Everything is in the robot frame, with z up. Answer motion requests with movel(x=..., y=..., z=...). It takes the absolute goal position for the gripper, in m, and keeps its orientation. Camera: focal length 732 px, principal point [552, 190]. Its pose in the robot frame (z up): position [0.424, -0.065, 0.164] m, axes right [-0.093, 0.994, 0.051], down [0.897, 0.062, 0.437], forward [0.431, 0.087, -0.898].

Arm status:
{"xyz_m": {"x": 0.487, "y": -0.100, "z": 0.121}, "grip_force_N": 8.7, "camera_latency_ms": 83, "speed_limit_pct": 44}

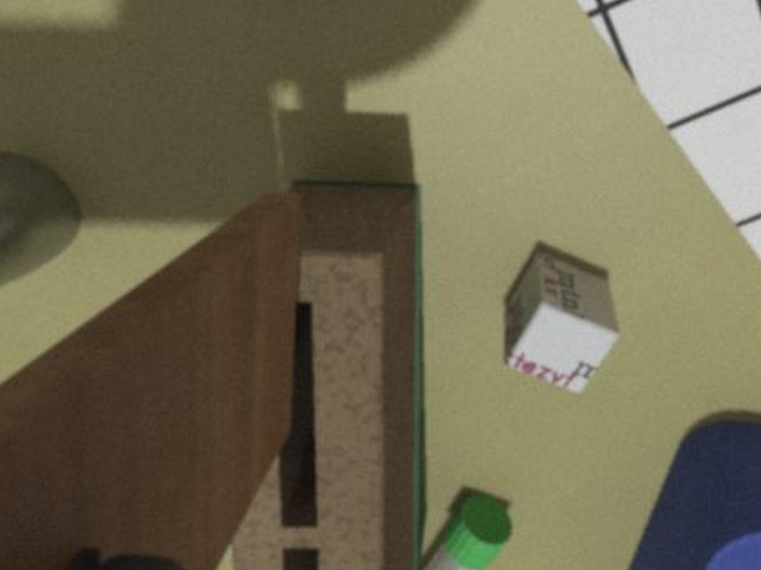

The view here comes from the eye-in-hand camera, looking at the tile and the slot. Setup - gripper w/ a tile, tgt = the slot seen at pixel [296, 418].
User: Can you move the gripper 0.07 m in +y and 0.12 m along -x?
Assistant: movel(x=0.367, y=-0.030, z=0.121)
